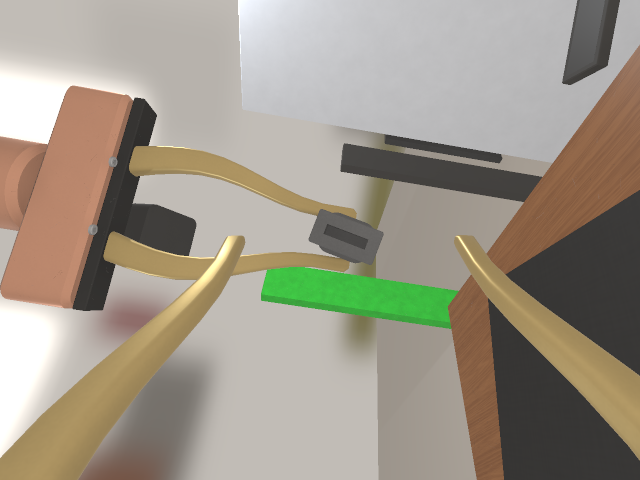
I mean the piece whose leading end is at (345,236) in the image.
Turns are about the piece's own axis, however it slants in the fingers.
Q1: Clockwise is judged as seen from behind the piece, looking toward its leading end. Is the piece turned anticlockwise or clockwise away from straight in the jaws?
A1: Anticlockwise

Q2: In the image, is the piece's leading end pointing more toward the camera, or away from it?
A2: Toward

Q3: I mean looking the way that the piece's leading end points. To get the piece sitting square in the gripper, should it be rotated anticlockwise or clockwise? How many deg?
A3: Clockwise, 13 degrees

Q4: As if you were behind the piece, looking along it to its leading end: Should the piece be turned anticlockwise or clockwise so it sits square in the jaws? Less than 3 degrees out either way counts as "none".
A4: Clockwise

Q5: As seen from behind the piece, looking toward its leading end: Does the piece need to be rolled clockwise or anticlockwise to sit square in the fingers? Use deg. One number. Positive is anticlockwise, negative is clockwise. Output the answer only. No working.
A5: -13
